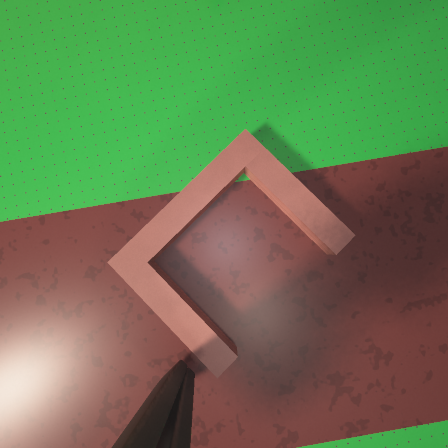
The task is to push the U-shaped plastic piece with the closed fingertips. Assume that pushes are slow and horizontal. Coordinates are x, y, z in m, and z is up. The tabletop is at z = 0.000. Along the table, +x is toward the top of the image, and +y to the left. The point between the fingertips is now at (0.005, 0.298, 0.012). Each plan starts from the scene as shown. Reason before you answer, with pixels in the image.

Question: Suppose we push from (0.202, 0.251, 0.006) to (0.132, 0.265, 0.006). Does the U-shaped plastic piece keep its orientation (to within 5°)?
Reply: Center of mass: (218, 235)
Path: (242, 115) to (224, 203)
The line of the push goes through the center of mass.
The fingertip meets that side 56° from head-on, so it slides along it, and the force ends up left of the center of mass.
That turns it clockwise.
Answer: No.

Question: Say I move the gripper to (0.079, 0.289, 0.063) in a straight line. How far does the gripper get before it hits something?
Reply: Path of the gripper's tip: (177, 377) to (180, 283)
Height above the table: 0.012 m to 0.063 m
Nothing is in the way.
Answer: All the way

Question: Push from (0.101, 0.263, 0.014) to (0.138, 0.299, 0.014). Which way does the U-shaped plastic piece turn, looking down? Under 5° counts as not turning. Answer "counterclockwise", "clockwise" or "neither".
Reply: Center of mass: (218, 235)
Path: (226, 242) to (178, 194)
The line of the push goes through the center of mass.
That leaves almost no lever to turn it.
Answer: neither

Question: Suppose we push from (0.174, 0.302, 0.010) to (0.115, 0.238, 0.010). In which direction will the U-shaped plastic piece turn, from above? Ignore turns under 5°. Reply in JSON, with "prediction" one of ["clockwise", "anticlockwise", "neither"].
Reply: Center of mass: (218, 235)
Path: (176, 148) to (259, 224)
Looking along the push, its line passes 0.027 m left of the center of mass.
Pushing on the left turns it clockwise.
Answer: {"prediction": "clockwise"}

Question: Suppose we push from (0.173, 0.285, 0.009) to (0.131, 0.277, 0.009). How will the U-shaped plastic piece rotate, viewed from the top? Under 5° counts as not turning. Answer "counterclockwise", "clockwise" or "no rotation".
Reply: Center of mass: (218, 235)
Path: (198, 149) to (207, 204)
Looking along the push, its line passes 0.004 m right of the center of mass.
That leaves almost no lever to turn it.
Answer: no rotation

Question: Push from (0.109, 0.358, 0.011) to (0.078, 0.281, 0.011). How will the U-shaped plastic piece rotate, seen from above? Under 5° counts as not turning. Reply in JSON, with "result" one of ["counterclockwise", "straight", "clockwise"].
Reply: Center of mass: (218, 235)
Path: (100, 232) to (202, 274)
Looking along the push, its line passes 0.031 m right of the center of mass.
Pushing on the right turns it counterclockwise.
Answer: {"result": "counterclockwise"}

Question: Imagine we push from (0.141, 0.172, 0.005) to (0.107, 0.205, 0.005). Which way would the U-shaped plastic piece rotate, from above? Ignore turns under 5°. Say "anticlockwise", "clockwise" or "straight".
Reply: Center of mass: (218, 235)
Path: (342, 191) to (301, 235)
Looking along the push, its line passes 0.045 m left of the center of mass.
Pushing on the left turns it clockwise.
Answer: clockwise
